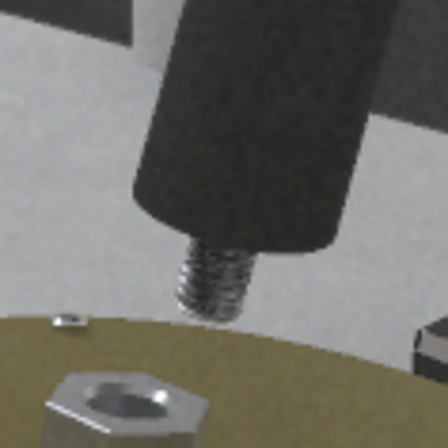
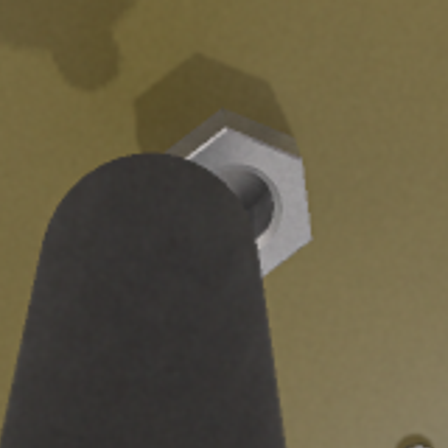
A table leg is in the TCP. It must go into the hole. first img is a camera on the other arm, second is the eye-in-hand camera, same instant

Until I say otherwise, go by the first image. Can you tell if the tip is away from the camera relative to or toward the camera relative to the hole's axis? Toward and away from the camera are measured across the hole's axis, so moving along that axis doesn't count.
away
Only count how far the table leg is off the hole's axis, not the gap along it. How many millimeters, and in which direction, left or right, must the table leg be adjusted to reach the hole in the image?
9.0 mm, left
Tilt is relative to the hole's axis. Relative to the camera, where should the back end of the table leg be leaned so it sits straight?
Away from the camera
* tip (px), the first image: (206, 308)
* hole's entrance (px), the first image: (128, 400)
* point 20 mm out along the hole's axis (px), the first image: (146, 266)
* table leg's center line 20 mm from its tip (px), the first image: (242, 178)
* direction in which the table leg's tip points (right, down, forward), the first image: [-0.14, 0.86, 0.49]
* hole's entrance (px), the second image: (236, 209)
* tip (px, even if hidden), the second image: (150, 241)
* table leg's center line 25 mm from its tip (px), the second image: (149, 284)
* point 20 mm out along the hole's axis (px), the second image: (245, 259)
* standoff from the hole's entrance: 12.1 mm
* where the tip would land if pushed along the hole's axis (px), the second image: (150, 212)
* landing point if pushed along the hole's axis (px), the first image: (194, 387)
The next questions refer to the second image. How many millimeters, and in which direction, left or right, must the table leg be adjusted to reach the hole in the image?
12.8 mm, right
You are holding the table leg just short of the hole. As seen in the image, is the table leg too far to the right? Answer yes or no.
No
